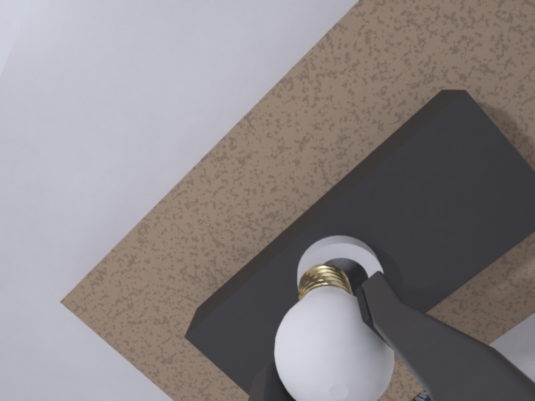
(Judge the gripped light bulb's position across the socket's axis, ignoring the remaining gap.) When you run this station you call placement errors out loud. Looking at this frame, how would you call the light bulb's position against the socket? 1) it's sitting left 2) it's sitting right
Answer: 1
